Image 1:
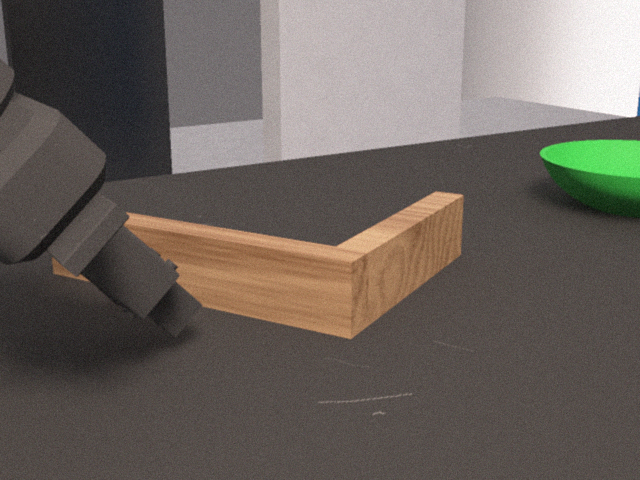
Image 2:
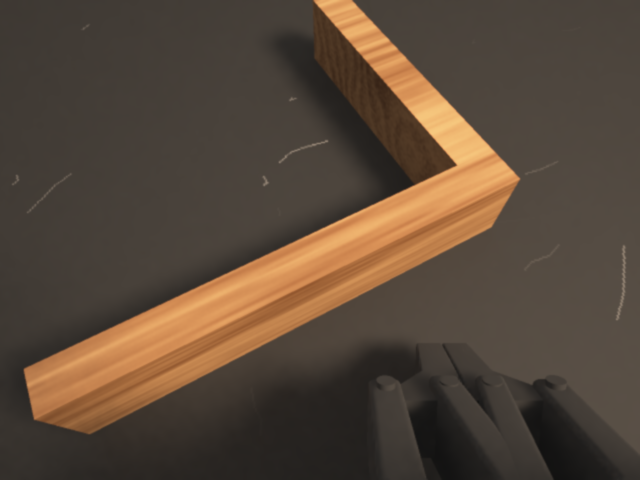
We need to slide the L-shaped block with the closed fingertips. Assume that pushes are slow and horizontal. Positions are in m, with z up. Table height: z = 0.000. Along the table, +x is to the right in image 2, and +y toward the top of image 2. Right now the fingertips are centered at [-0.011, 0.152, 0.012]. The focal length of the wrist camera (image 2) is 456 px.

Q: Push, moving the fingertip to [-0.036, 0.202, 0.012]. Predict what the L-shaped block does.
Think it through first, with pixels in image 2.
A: The push goes from [440, 366] to [350, 225].
In image 2, it goes mostly up.
The center of mass is at [340, 197]. Projected to the push's height, it's at [340, 202].
The push's line passes through the center of mass.
Pushing up, through the center of mass, slides it with almost no turn.
Answer: It slides along with almost no turn.

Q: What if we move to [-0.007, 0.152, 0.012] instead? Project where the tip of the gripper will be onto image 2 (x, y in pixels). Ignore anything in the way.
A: [453, 366]

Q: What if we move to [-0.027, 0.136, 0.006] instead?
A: [388, 429]

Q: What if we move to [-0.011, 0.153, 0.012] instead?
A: [440, 364]

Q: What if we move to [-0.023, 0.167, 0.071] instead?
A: [433, 222]
